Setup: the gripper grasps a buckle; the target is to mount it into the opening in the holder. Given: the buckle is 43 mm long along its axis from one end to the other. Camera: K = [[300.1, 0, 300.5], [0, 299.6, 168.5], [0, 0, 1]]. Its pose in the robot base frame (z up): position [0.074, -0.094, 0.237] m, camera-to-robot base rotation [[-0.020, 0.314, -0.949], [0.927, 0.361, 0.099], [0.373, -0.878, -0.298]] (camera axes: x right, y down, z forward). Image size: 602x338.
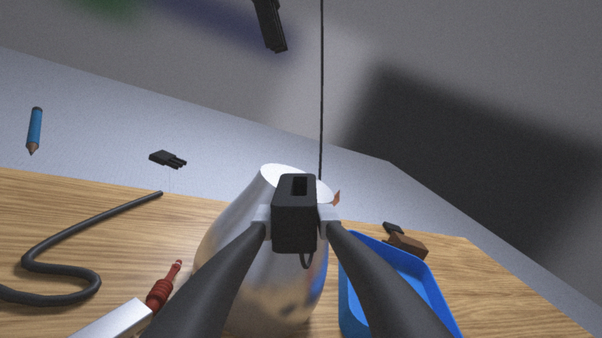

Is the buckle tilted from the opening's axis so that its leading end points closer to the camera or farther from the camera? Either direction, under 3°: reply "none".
none

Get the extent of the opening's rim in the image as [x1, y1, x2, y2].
[289, 176, 307, 195]

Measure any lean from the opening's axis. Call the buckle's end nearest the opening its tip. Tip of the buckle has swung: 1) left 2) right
2

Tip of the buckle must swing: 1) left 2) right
1

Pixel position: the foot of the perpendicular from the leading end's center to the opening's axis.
x=298, y=49

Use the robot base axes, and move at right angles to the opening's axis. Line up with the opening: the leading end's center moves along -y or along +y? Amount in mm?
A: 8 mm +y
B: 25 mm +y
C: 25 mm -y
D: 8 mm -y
A

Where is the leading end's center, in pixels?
x=278, y=49

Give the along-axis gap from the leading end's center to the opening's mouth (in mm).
64 mm

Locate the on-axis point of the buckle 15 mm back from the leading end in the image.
x=268, y=13

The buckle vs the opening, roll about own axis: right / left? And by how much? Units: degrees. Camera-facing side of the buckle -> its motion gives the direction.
Left, 2°

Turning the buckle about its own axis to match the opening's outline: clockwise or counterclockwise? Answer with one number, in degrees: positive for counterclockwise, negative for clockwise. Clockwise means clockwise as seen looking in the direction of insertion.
2

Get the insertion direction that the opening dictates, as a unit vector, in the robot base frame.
[0.05, 0.38, -0.92]

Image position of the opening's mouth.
x=299, y=185

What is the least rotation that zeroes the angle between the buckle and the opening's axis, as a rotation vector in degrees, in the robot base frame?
[-15, 0, -1]

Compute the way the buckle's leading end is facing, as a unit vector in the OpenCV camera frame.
[0.26, 0.93, 0.25]

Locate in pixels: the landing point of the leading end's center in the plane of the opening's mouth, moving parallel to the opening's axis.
x=281, y=186

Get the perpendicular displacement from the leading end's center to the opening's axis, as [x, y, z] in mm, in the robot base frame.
[-2.0, 8.3, 3.3]
